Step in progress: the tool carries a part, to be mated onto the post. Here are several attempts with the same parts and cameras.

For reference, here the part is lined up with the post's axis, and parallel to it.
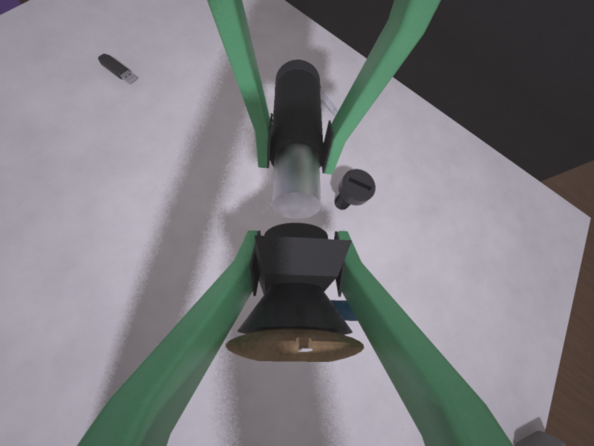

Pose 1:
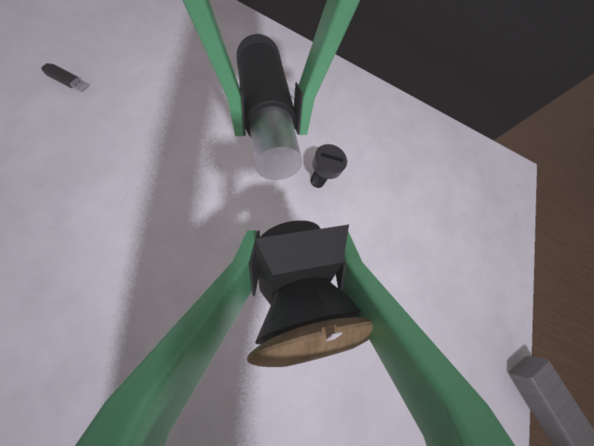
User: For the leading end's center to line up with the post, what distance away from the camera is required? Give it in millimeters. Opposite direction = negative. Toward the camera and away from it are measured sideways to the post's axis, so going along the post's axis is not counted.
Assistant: -6.3
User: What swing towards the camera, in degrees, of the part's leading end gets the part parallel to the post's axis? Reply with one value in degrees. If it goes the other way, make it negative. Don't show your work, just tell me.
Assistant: 2
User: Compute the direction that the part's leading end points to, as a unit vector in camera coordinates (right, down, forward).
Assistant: [-0.23, -0.83, 0.50]

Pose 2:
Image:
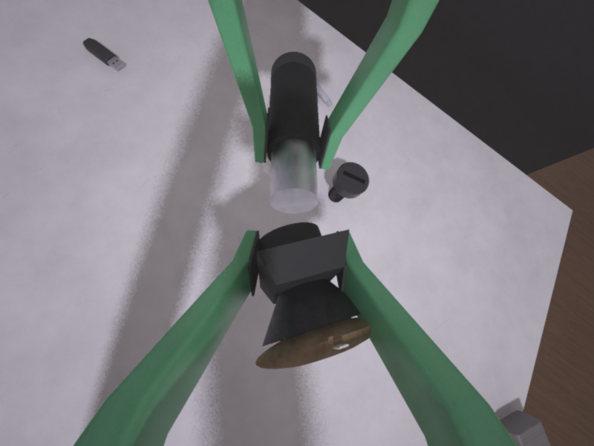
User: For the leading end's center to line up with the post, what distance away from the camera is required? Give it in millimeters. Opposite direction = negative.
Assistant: 1.2
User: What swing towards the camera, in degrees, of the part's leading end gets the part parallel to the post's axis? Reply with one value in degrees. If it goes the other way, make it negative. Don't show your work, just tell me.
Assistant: -1
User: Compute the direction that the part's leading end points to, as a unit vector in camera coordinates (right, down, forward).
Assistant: [-0.29, -0.87, 0.40]

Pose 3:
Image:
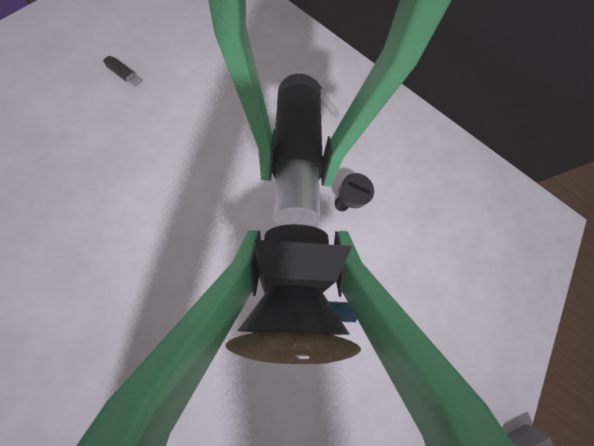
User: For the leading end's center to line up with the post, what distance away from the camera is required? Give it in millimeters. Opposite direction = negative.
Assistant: 11.6
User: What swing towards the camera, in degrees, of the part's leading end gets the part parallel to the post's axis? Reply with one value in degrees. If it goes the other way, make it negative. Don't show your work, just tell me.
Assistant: -2
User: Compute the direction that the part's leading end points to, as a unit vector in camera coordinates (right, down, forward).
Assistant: [0.03, -0.91, 0.42]

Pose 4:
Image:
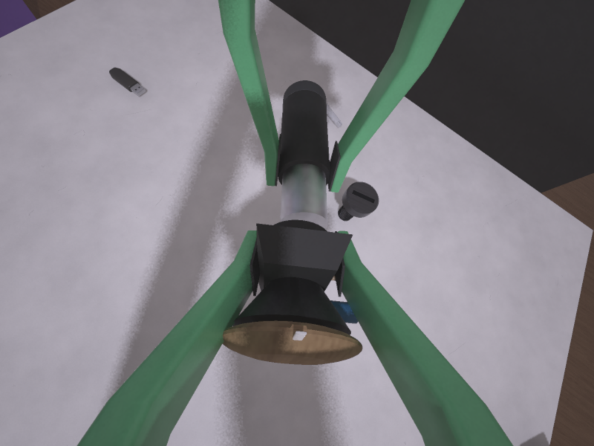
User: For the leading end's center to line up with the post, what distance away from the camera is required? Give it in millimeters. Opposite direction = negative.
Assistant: 7.3
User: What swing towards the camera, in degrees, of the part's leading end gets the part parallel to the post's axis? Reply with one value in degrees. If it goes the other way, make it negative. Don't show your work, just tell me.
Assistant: 5
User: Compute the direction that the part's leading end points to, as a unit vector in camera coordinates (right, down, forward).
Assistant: [0.06, -0.82, 0.56]

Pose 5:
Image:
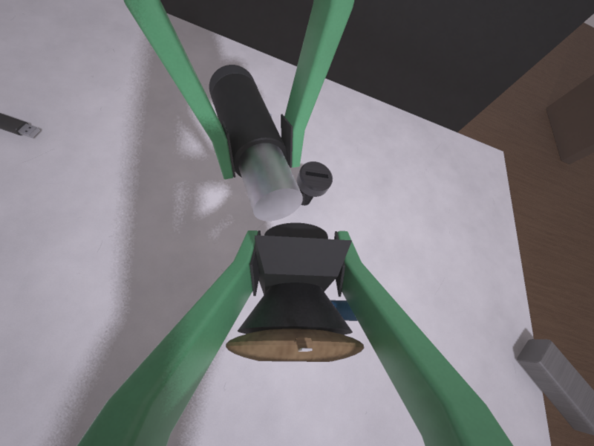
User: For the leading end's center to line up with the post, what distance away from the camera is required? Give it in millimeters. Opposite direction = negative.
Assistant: -5.4
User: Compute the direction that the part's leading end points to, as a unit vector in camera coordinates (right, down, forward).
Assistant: [0.01, -0.88, 0.47]

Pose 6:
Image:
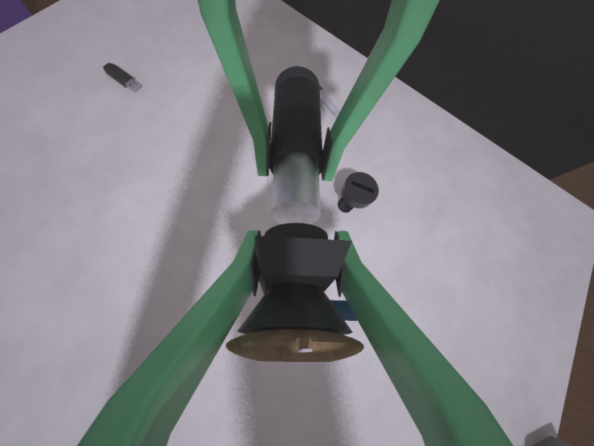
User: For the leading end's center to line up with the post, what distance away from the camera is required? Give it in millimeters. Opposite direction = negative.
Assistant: 2.2
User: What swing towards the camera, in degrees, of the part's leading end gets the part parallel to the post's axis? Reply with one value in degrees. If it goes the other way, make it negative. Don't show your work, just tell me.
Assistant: 0
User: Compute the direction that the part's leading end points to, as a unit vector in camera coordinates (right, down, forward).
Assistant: [0.01, -0.88, 0.47]

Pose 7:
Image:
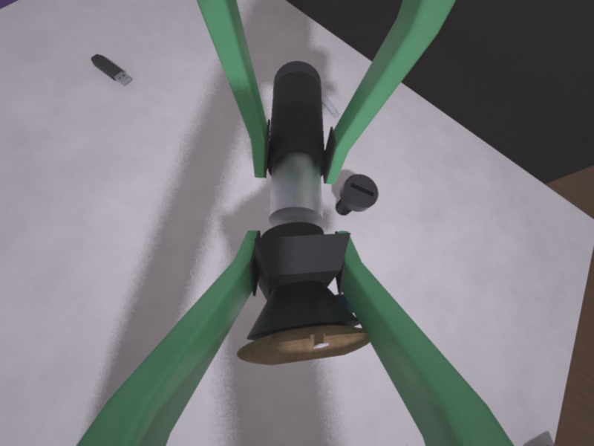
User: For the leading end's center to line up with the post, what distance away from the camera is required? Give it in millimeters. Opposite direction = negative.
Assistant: -5.5
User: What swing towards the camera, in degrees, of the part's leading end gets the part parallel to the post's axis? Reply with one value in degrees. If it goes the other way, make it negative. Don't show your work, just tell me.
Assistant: 1
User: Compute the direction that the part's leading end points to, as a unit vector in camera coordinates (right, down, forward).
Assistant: [-0.12, -0.87, 0.48]
